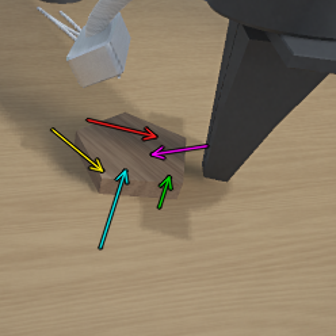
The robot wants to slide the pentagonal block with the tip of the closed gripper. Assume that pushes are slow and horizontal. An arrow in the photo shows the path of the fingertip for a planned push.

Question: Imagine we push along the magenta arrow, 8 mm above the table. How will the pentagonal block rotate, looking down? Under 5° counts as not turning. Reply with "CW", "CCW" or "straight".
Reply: straight
